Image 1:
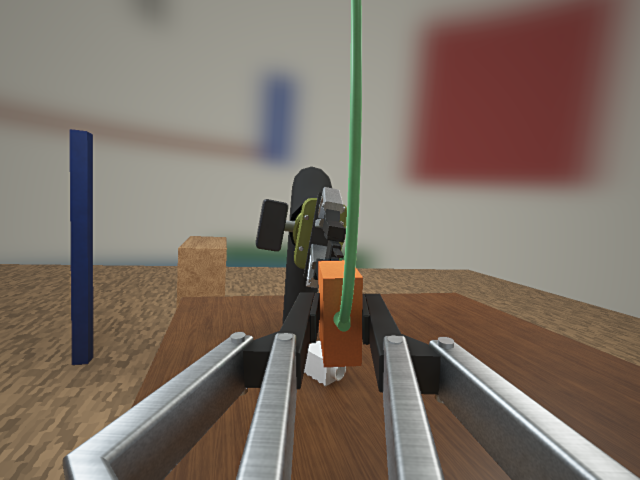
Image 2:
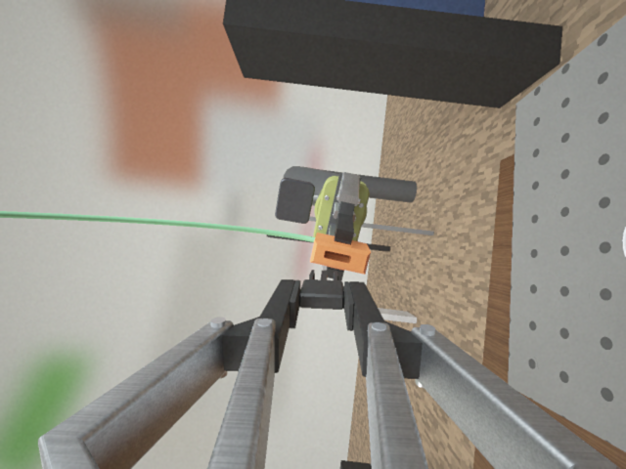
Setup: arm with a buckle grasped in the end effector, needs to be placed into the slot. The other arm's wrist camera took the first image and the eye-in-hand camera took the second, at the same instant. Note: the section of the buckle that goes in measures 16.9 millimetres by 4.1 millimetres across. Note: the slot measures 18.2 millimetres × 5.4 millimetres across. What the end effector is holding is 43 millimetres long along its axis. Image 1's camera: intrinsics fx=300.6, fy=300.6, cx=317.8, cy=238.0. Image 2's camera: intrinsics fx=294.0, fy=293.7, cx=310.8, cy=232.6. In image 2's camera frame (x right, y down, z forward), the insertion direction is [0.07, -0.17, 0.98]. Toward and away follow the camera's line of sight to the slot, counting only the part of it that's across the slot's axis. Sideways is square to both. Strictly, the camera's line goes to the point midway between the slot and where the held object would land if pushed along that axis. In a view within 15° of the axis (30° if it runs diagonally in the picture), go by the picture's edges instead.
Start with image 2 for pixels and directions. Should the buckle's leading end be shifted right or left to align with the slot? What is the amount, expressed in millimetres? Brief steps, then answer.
Tip at (324, 273), slot at (337, 256)
Gap along the axis ≈ 24.3 mm
Pushed straight in, it lands at (325, 262)
Its miss has a component of 11.8 px left
Scale that way ≈ 1.49 px/mm
Offset = 11.8 / 1.49 = 7.9 mm
Answer: 7.9 mm right
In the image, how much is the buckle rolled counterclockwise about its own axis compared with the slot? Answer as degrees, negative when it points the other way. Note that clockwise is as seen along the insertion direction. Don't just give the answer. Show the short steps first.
Across its tip, its midline runs from (311, 272) to (337, 273)
Matched to the slot, that would run from (311, 270) to (336, 276)
So it's rolled about 11° counterclockwise
Answer: 11
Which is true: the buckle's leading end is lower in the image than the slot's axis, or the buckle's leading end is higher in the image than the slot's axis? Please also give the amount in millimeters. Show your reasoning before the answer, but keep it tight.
Tip at (324, 273), slot at (337, 256)
Gap along the axis ≈ 24.3 mm
Pushed straight in, it lands at (325, 262)
Its miss has a component of 5.7 px down in the image
Scale that way ≈ 1.44 px/mm
Offset = 5.7 / 1.44 = 4.0 mm
Answer: 4.0 mm lower
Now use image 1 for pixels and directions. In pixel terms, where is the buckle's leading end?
(338, 267)
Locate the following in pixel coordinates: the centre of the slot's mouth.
(333, 292)
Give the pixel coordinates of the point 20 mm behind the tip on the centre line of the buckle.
(334, 259)
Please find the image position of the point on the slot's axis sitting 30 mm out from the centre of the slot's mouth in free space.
(328, 276)
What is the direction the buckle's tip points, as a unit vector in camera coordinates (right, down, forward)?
[0.06, 0.16, -0.99]
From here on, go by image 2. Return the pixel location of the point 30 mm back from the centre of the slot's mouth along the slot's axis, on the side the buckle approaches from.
(338, 269)
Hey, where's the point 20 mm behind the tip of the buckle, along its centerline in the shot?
(323, 284)
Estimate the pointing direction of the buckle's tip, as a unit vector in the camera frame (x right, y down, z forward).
[0.07, -0.17, 0.98]
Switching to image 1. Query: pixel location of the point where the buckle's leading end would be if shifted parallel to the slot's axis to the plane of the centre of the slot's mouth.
(344, 279)
